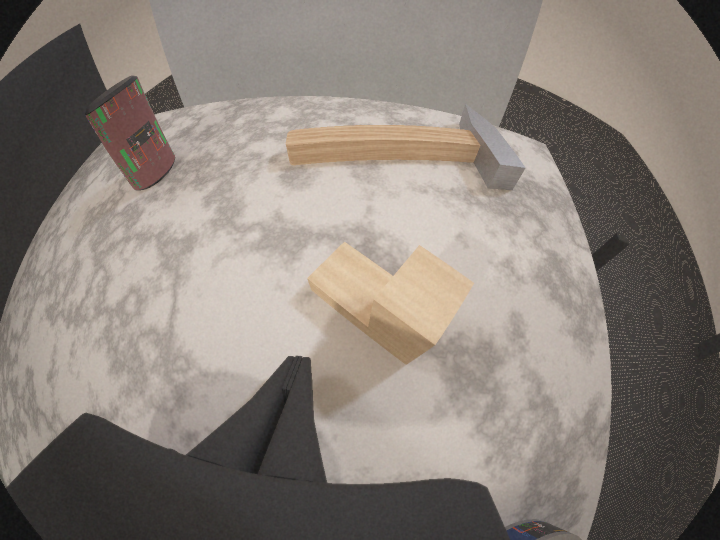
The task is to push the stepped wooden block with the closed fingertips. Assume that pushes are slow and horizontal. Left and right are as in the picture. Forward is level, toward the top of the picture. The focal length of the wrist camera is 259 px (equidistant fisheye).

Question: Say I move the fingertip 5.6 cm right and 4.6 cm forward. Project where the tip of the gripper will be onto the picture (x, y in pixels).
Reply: [402, 289]

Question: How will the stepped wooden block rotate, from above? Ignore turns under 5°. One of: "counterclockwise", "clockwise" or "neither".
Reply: clockwise
